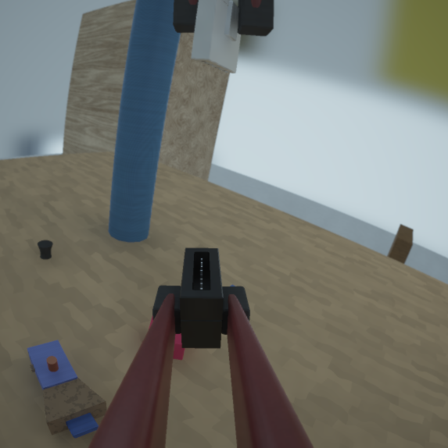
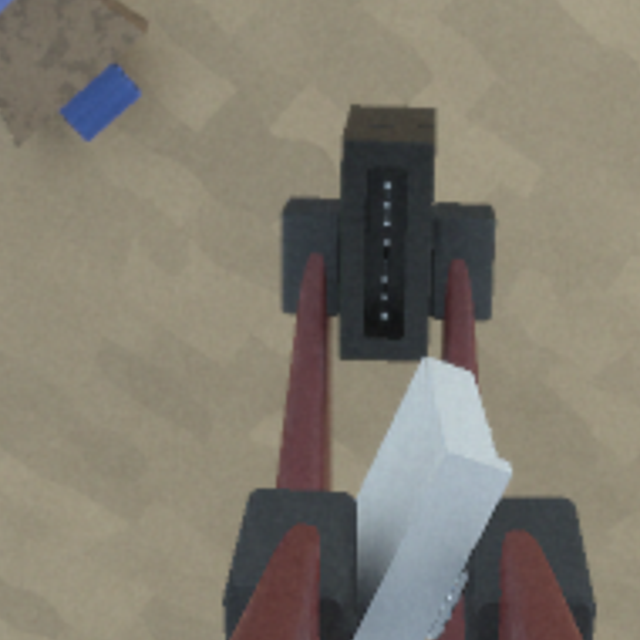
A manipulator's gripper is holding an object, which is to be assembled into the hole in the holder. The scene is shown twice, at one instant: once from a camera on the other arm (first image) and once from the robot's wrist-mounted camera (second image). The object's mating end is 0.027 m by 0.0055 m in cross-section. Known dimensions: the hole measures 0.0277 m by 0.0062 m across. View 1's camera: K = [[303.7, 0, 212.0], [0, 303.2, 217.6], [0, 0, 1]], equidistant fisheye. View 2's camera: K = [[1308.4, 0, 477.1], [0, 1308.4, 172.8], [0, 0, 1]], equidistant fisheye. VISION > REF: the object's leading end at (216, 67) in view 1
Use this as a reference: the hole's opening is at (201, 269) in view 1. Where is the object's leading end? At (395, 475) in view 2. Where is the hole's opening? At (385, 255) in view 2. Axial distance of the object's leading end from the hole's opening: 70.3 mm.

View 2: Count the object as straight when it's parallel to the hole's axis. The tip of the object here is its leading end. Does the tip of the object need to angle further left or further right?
Further right
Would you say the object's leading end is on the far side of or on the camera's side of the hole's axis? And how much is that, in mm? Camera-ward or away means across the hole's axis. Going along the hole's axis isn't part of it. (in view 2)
1.3 mm to the camera's side
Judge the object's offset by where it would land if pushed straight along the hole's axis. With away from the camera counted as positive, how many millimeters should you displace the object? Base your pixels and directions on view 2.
1.3 mm
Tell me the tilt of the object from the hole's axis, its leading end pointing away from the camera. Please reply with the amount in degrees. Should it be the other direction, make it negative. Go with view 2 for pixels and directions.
0
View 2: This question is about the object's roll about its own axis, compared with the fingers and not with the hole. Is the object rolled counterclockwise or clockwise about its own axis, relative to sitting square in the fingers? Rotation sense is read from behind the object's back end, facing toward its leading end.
clockwise
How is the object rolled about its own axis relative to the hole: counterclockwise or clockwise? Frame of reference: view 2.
clockwise
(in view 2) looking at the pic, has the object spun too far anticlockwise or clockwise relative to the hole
clockwise
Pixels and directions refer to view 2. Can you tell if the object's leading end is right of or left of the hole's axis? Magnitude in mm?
3.3 mm right
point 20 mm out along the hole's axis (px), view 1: (202, 218)
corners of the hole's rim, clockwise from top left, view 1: (194, 251), (209, 251), (210, 290), (192, 290)
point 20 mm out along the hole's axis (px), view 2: (380, 303)
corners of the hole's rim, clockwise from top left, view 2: (366, 166), (408, 167), (403, 339), (363, 338)
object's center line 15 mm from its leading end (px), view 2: (406, 554)
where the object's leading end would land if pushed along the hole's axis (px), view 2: (408, 248)
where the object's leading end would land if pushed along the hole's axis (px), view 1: (210, 267)
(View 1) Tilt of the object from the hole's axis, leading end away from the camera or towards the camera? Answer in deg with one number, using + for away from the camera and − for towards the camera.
0
